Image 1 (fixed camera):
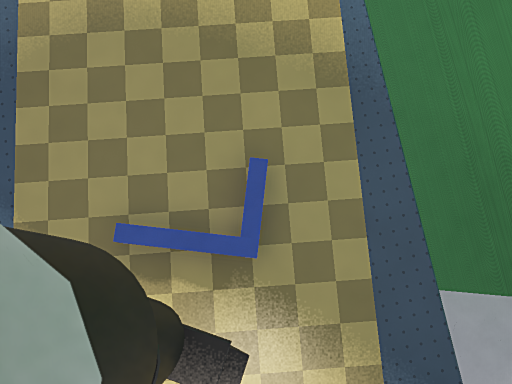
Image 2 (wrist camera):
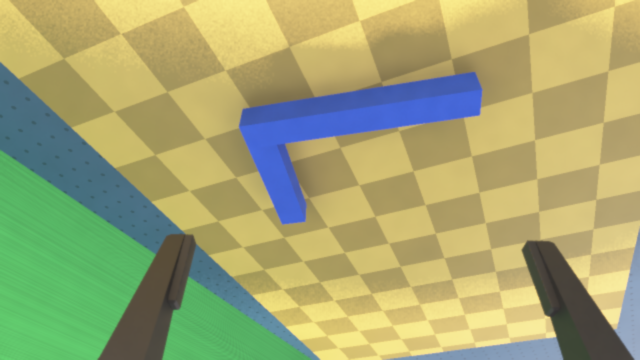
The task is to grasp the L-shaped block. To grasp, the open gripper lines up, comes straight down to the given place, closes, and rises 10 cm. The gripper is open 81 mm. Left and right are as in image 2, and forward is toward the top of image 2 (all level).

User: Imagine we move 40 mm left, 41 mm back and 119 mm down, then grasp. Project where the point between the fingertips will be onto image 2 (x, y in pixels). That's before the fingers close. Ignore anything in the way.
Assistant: [263, 90]

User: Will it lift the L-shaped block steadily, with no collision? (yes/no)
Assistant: no
